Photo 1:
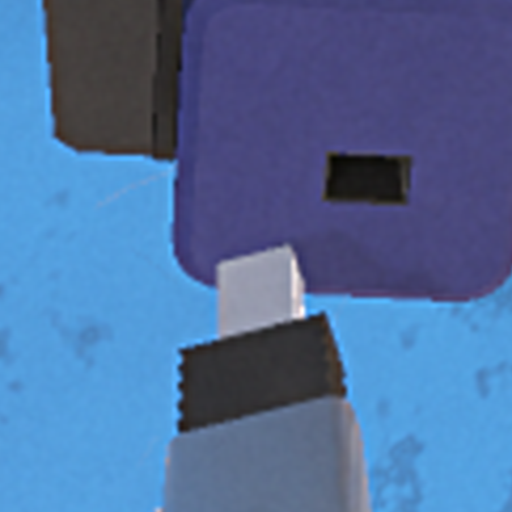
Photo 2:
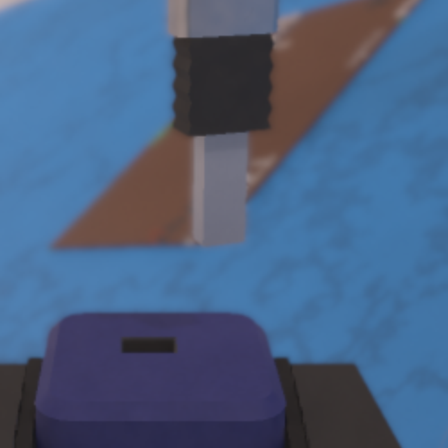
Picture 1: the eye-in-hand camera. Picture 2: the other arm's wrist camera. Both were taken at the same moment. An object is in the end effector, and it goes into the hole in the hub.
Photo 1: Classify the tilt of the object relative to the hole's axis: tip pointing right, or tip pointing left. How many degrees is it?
0.0 deg
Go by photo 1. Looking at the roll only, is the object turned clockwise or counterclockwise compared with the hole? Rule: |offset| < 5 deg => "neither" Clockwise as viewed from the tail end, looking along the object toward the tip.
counterclockwise
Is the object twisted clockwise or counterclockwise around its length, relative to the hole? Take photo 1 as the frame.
counterclockwise
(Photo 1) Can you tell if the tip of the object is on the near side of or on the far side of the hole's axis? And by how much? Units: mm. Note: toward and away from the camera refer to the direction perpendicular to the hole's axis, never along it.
1.0 mm to the far side
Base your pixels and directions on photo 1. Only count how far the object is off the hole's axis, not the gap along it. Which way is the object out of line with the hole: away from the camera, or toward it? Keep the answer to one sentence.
It is out of line away from the camera.
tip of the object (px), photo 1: (260, 271)
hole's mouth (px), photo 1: (367, 179)
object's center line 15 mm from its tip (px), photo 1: (263, 386)
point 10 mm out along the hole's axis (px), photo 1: (374, 244)
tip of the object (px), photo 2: (218, 241)
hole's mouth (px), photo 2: (148, 344)
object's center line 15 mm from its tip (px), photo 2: (221, 100)
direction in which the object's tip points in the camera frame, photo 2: [0.00, 0.97, 0.26]
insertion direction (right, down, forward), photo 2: [0.00, 0.97, 0.26]
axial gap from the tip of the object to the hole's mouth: 10.8 mm
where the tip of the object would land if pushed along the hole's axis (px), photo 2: (216, 336)
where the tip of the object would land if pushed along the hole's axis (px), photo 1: (258, 199)
